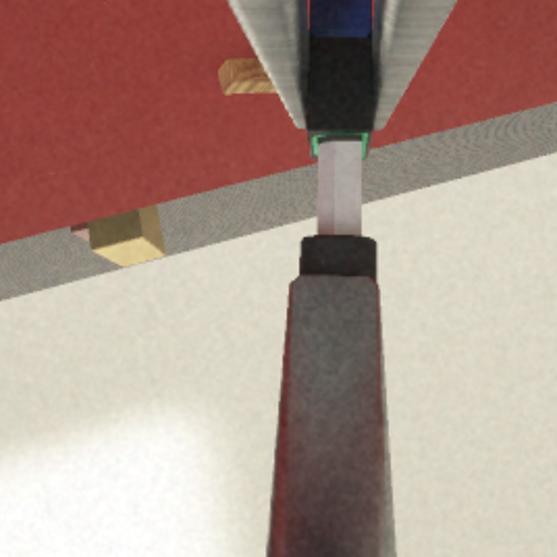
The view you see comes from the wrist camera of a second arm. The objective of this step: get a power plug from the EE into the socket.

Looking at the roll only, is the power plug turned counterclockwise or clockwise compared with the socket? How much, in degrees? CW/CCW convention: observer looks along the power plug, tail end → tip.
0°

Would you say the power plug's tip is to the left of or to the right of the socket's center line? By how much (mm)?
0.0 mm
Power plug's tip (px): [339, 151]
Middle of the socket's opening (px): [339, 146]
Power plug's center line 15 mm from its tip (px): [338, 227]
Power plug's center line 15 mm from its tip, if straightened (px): [338, 227]
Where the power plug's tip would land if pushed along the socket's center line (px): [339, 146]
